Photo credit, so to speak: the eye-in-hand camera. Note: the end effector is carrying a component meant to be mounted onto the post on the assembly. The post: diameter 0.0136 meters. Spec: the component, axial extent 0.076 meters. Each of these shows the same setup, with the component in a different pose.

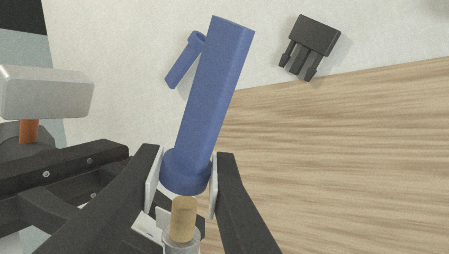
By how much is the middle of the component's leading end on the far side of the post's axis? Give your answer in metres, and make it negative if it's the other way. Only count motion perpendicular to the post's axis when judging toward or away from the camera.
-0.005
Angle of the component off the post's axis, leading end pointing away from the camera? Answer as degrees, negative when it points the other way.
4
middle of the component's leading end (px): [182, 179]
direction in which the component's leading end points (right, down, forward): [-0.31, 0.87, 0.39]

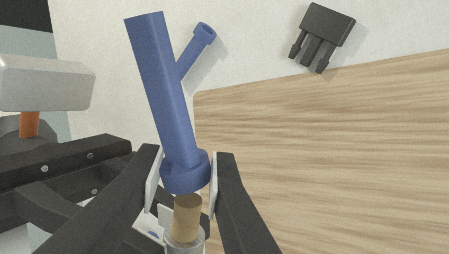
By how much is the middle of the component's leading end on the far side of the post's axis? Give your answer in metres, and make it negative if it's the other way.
0.004
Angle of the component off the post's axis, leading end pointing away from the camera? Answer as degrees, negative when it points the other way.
1
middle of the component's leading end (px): [188, 179]
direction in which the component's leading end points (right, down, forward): [0.18, 0.90, 0.38]

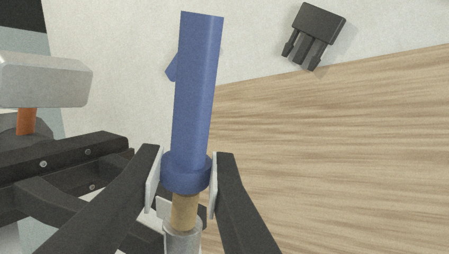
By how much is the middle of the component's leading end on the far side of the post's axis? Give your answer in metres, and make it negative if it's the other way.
-0.003
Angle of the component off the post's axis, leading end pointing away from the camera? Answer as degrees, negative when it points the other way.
1
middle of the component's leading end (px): [184, 179]
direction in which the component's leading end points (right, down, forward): [-0.14, 0.92, 0.37]

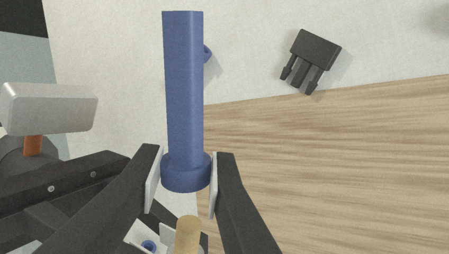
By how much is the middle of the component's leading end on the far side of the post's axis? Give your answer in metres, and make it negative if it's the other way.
-0.004
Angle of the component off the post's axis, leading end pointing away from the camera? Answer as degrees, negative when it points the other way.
-1
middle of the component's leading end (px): [186, 179]
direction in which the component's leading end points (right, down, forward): [-0.02, 0.94, 0.34]

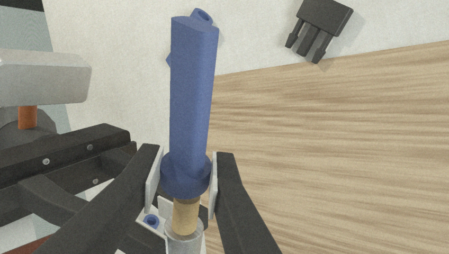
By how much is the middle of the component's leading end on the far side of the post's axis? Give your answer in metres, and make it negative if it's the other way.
0.000
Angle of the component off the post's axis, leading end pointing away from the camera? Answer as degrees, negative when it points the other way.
9
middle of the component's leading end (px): [185, 180]
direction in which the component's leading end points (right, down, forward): [-0.12, 0.82, 0.56]

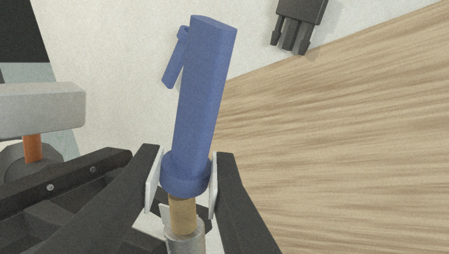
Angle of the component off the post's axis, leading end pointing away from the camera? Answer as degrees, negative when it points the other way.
12
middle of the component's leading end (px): [184, 180]
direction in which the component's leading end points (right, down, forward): [-0.21, 0.84, 0.50]

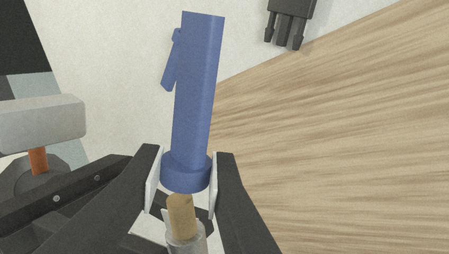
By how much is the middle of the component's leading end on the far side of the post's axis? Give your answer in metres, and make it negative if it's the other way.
-0.002
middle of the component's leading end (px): [184, 179]
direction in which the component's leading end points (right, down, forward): [-0.15, 0.92, 0.36]

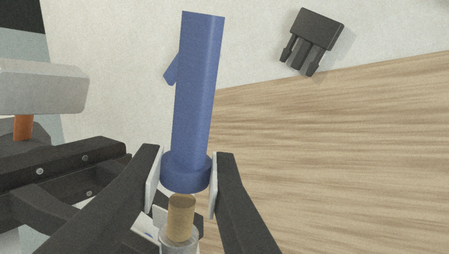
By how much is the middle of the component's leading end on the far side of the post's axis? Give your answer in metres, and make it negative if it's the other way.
0.000
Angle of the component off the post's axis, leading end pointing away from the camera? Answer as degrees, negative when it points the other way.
0
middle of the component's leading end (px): [184, 179]
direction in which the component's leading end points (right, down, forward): [-0.15, 0.92, 0.36]
